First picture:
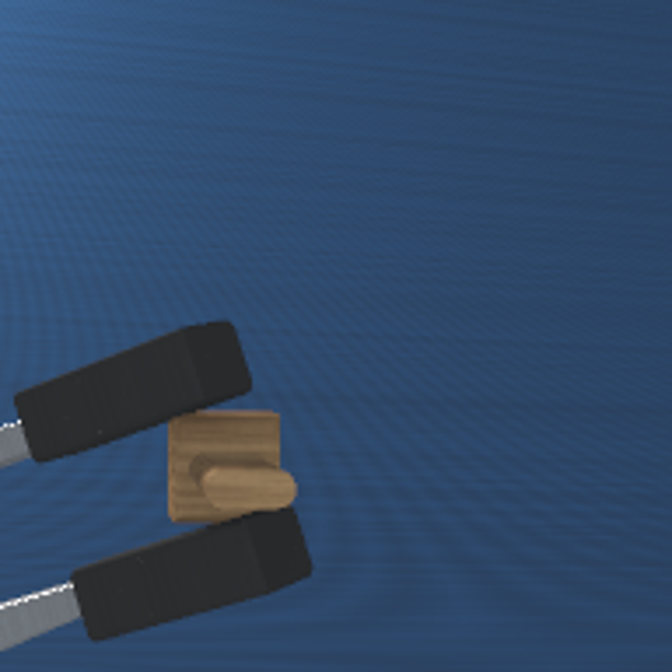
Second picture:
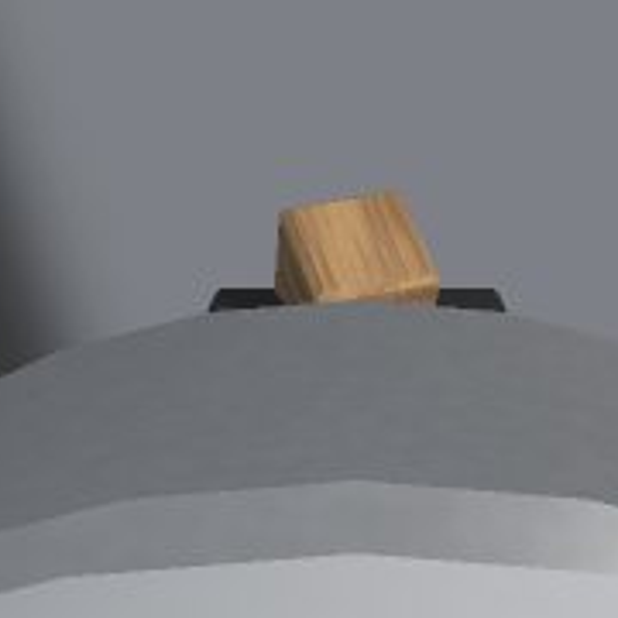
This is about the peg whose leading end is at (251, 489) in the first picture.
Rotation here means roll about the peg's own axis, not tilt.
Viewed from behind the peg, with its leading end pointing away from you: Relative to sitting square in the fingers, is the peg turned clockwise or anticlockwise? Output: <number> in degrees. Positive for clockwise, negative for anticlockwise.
-18

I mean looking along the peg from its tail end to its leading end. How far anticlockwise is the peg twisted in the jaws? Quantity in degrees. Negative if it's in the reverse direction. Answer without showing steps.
18

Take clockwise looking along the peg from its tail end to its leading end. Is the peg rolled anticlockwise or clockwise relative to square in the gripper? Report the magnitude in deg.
18 deg anticlockwise

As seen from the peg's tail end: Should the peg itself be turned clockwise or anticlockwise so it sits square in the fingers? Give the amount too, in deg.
18 deg clockwise
